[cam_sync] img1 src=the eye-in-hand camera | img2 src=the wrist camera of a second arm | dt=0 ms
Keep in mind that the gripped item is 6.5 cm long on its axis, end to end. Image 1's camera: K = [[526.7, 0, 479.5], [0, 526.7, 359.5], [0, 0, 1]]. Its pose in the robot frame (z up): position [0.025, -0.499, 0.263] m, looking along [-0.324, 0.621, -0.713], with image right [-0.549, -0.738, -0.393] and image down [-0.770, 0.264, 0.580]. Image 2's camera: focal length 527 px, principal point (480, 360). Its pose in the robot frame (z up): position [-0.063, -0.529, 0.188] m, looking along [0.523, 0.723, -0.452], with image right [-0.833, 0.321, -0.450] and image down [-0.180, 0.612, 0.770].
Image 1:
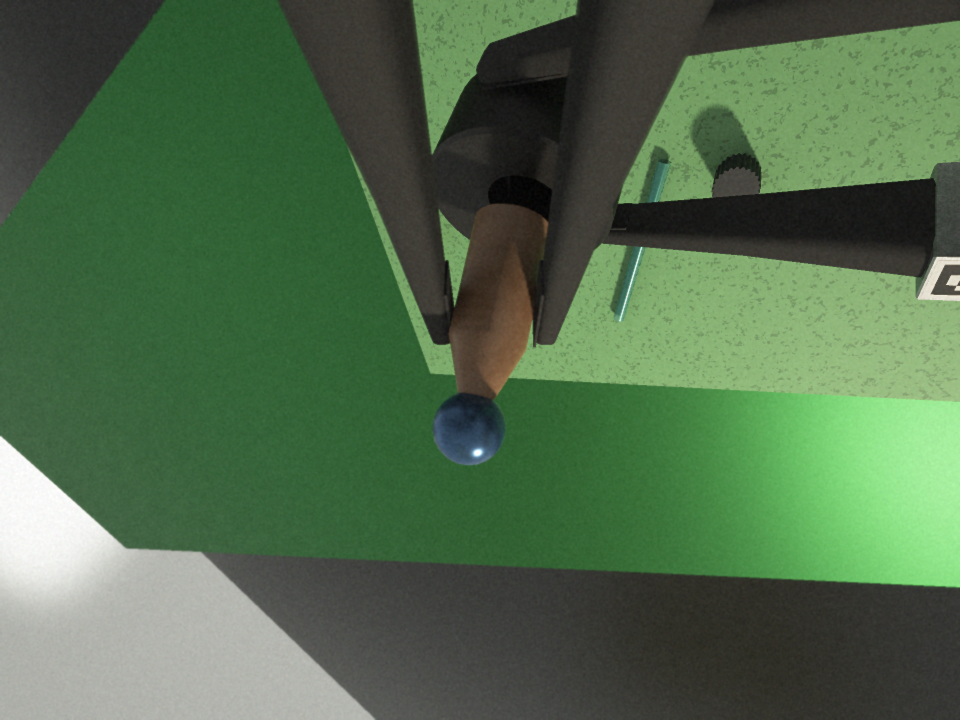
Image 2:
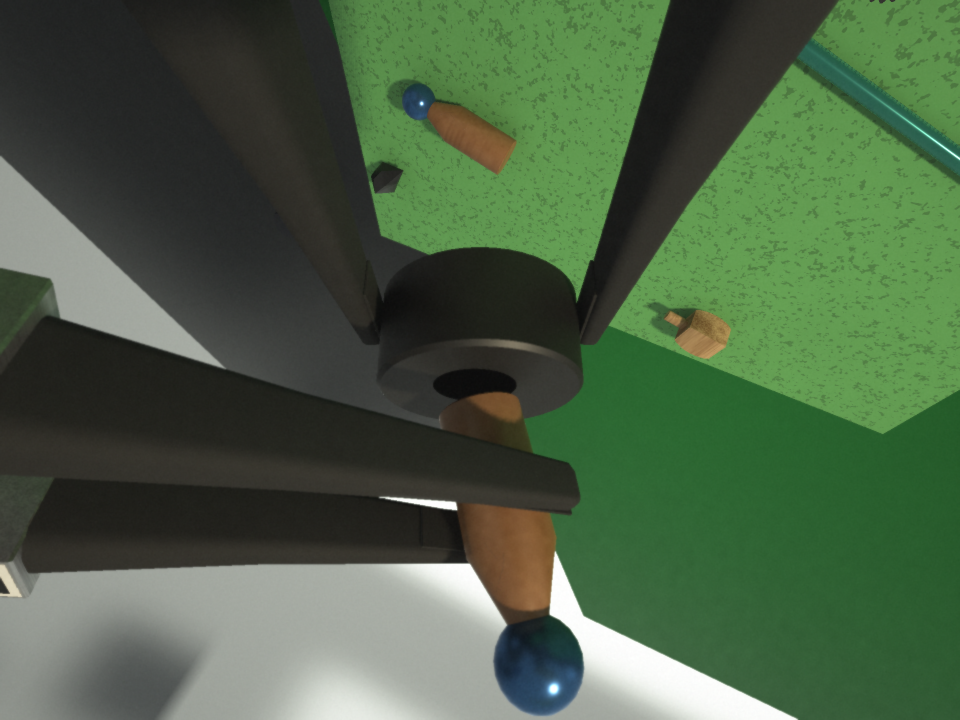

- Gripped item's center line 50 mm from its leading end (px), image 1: (473, 405)
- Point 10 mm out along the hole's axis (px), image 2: (474, 424)
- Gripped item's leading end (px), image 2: (478, 408)
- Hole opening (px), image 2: (474, 386)
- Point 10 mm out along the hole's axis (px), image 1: (513, 234)
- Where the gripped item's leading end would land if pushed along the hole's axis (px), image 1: (518, 207)
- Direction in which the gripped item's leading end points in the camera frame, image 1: [0.21, -0.96, 0.19]
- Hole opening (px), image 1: (524, 204)
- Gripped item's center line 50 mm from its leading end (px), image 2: (531, 631)

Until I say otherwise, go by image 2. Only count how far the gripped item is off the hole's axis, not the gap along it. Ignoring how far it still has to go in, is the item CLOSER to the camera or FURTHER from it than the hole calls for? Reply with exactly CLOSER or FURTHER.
FURTHER

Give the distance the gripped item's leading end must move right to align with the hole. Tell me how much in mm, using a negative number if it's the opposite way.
-1.0

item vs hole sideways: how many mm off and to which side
1.0 mm, right

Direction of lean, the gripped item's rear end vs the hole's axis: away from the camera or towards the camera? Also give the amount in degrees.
Towards, 1 degree
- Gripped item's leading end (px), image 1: (512, 222)
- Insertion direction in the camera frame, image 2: [0.00, -0.90, 0.43]
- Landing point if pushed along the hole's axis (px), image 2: (478, 389)

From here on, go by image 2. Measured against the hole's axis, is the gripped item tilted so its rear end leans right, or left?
Right

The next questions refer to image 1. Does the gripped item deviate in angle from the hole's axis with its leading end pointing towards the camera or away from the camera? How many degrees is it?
Towards, 10 degrees

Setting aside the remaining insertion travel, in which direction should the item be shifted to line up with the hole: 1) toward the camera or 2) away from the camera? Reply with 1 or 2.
1

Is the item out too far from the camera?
Yes
